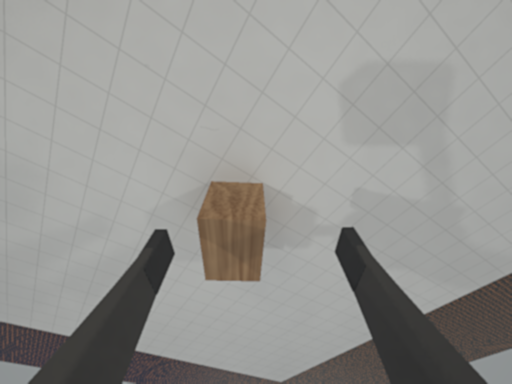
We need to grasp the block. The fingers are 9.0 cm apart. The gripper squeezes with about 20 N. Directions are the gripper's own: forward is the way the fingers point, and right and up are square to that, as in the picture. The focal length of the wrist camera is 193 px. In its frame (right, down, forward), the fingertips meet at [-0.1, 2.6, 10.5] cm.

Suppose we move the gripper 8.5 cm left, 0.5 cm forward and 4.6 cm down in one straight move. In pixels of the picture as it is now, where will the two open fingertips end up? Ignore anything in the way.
[65, 286] and [197, 284]

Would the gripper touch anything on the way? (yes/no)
no

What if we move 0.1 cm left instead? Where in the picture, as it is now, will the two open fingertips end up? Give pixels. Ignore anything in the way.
[170, 241] and [335, 239]

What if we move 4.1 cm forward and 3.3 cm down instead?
[199, 233] and [309, 232]

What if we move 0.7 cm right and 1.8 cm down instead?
[190, 263] and [342, 261]

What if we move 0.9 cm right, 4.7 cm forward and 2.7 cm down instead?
[211, 222] and [320, 221]
